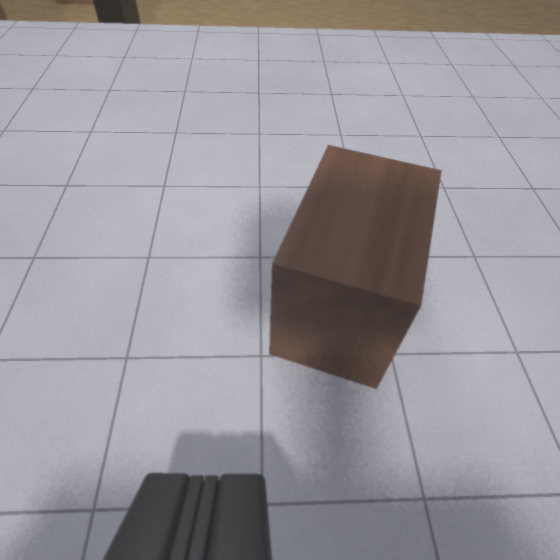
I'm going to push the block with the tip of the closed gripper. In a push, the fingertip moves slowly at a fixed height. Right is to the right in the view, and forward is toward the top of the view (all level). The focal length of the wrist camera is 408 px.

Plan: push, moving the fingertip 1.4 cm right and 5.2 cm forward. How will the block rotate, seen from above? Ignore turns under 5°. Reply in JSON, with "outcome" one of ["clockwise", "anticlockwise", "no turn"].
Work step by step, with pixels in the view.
The push goes from (205, 500) to (285, 271).
In the view, it goes mostly up.
The center of mass is at (352, 265). Projected to the push's height, it's at (346, 287).
The push's line passes left of the center of mass.
Pushing up, left of the center of mass, turns it clockwise.
Answer: {"outcome": "clockwise"}

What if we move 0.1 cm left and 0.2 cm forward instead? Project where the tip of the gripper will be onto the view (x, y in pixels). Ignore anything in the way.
(200, 487)

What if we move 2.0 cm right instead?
(319, 501)
